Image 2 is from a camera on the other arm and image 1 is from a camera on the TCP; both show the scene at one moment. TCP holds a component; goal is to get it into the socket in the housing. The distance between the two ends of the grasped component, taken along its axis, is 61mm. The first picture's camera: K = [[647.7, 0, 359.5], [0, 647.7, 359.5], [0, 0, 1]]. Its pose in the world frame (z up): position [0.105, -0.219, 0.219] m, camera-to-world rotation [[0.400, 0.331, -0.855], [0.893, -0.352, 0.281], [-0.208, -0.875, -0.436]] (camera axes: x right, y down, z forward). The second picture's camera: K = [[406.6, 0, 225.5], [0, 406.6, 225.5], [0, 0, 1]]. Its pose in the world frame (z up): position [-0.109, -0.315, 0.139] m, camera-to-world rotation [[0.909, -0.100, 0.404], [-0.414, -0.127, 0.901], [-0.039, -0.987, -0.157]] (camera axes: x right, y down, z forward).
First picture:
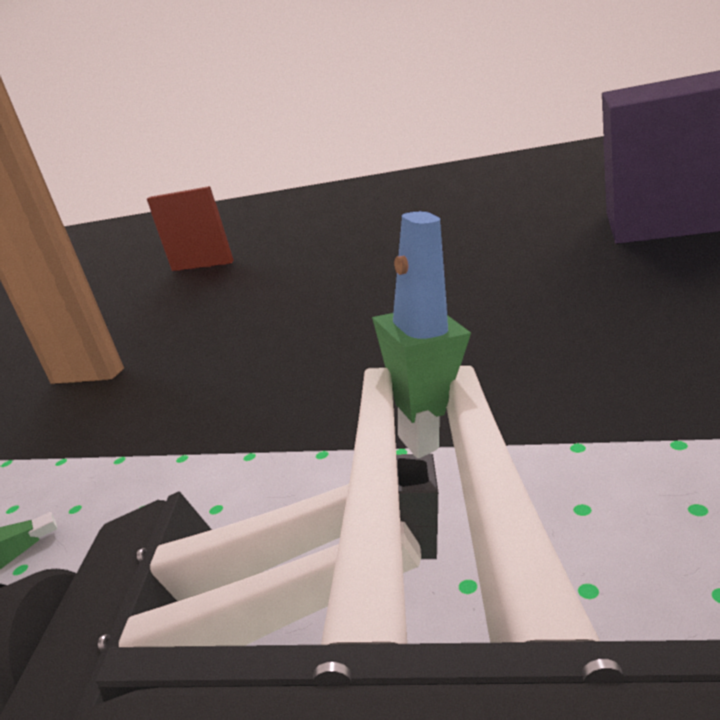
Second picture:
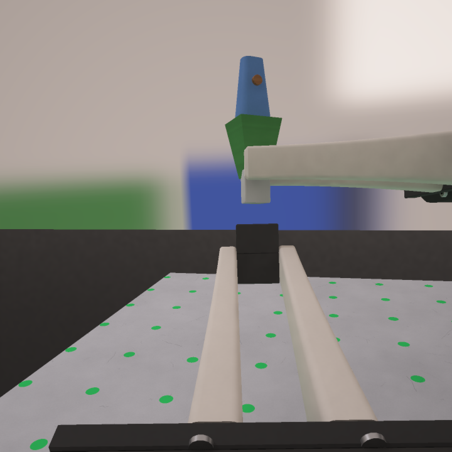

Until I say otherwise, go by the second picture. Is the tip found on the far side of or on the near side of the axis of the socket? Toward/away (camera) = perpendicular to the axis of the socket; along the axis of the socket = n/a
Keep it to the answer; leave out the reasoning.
far side

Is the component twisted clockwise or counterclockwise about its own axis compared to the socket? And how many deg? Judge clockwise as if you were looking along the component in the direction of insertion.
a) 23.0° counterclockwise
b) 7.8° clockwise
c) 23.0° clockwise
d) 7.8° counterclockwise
a

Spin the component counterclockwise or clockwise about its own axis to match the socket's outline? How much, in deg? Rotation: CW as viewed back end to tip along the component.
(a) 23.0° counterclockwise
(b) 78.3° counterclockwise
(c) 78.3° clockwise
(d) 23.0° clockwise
d

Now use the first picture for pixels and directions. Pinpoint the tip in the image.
[419, 443]

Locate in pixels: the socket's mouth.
[412, 471]

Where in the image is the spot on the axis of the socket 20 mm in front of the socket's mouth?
[412, 408]

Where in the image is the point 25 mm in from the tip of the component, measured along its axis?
[419, 360]

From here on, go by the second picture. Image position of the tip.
[254, 203]

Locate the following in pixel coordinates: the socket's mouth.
[256, 224]

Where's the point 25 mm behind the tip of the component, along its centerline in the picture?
[253, 143]

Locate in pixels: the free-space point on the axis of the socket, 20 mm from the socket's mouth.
[255, 176]

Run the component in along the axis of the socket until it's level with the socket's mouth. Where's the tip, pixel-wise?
[254, 224]

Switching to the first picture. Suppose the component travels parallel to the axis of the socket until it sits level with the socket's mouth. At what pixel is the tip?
[419, 470]
